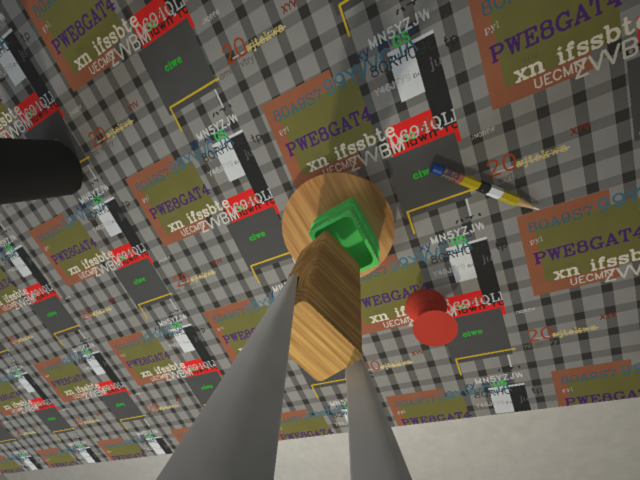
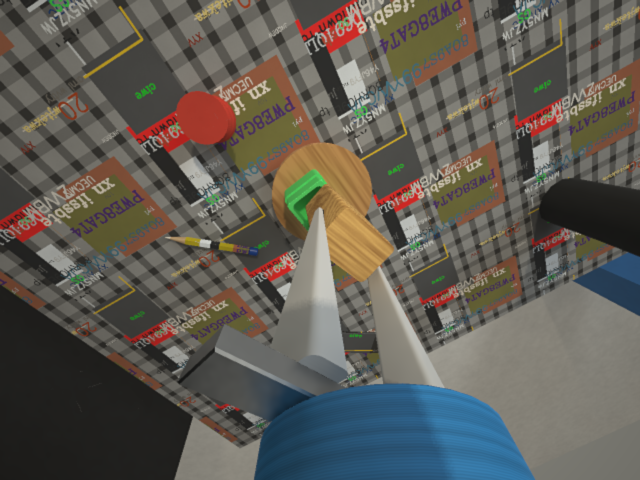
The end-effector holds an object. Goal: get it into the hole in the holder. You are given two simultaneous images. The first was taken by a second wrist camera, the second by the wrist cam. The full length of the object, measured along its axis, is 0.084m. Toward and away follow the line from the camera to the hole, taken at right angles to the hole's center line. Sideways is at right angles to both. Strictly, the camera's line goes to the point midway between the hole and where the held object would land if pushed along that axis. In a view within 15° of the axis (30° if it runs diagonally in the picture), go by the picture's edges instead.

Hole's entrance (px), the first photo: (343, 247)
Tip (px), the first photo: (330, 259)
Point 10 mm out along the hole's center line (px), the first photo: (342, 252)
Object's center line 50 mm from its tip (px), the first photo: (321, 298)
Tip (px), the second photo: (331, 209)
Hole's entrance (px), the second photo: (320, 213)
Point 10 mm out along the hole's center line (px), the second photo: (321, 217)
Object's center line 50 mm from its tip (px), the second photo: (343, 228)
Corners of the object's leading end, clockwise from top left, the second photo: (325, 182), (358, 211), (337, 235), (303, 208)
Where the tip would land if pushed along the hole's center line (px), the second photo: (329, 205)
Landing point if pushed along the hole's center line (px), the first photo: (331, 254)
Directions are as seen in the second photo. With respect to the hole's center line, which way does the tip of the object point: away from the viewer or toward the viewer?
Away
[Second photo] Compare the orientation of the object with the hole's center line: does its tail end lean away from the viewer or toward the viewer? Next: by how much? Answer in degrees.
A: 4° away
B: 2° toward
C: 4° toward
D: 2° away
C
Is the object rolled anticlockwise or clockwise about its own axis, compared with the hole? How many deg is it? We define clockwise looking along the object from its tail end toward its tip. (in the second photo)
Anticlockwise, 12°
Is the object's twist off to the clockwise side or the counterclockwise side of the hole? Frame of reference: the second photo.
counterclockwise
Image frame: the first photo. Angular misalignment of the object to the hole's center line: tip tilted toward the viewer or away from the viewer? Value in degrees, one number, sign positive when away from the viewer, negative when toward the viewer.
-3
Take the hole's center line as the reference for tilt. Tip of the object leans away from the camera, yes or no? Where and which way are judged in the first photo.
No
